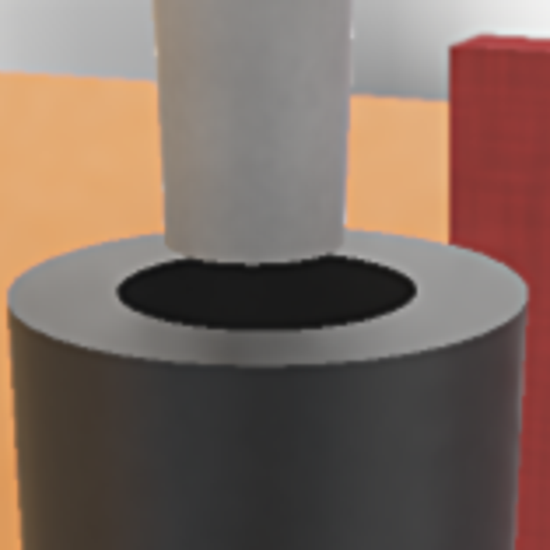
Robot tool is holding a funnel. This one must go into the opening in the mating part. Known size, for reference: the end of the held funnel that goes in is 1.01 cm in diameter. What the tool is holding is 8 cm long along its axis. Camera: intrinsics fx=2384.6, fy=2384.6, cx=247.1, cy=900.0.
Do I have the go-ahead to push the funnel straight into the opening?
Not yet. Shift the funnel 3 mm toward the camera. Then guide it straight in.
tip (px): (254, 240)
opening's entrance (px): (266, 289)
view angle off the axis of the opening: 75.0°
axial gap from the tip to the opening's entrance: 1 mm
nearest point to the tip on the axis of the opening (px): (266, 255)
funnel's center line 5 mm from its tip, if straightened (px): (254, 124)
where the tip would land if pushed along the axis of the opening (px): (255, 273)
